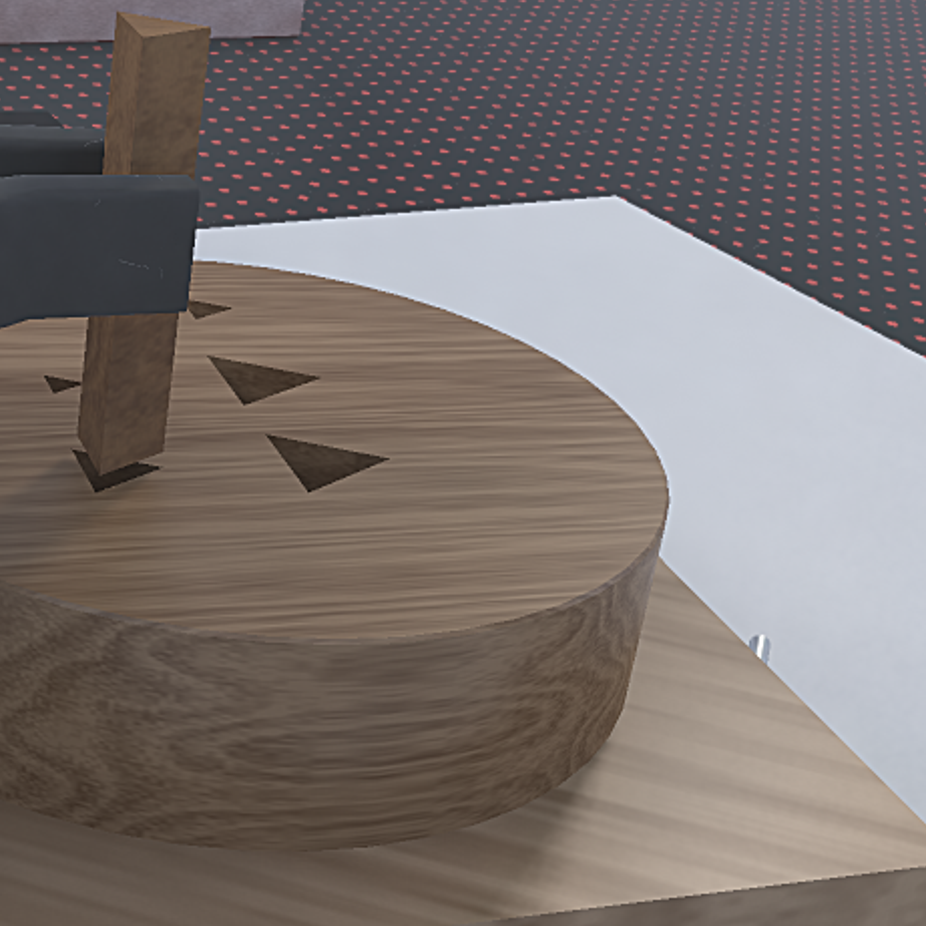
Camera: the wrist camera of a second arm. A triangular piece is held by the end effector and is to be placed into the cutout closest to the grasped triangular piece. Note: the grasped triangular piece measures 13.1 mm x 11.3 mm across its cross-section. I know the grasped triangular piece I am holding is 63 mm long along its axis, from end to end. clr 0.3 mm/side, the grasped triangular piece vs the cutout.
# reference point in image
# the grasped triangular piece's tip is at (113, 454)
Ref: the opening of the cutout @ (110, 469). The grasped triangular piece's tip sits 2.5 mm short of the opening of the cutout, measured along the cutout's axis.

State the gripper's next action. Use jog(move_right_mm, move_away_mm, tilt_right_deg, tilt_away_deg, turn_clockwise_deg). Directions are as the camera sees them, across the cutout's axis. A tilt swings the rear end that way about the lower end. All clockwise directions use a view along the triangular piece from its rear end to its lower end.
jog(-0.2, -0.2, 0, 0, 0)
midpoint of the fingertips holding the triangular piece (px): (165, 219)
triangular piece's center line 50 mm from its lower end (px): (147, 122)
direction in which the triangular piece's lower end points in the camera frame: [-0.12, 0.90, 0.41]
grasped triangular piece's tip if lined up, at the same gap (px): (111, 454)
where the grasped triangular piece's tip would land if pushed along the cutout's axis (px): (111, 469)
